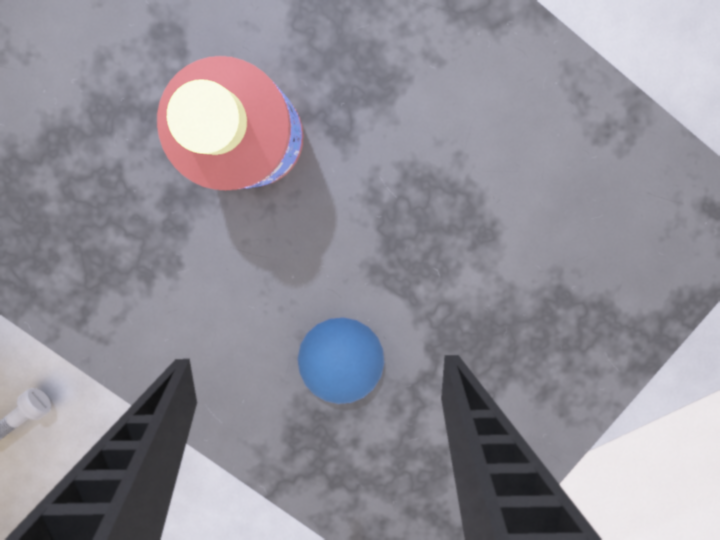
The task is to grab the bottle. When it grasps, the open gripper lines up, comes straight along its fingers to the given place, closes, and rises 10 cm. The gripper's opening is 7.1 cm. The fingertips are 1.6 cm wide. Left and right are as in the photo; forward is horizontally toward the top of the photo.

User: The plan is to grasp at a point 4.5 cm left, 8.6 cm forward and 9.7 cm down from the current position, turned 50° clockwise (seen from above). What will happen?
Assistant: It's held firmly, and lifts cleanly.
